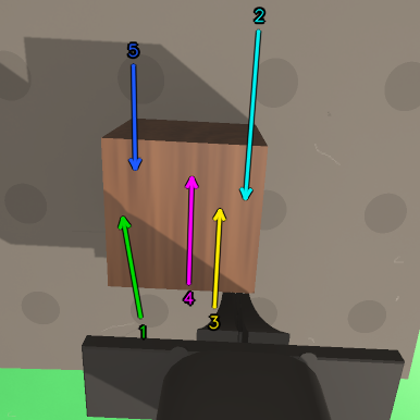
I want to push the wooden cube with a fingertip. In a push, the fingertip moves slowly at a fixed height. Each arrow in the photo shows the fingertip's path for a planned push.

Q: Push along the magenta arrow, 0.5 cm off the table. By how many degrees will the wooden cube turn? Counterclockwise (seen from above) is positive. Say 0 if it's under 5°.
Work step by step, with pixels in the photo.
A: The push goes from [188, 283] to [191, 178].
In the photo, it goes mostly up.
The center of mass is at [188, 198]. Projected to the push's height, it's at [191, 185].
The push's line passes through the center of mass.
Pushing up, through the center of mass, slides it with almost no turn.
Answer: 0
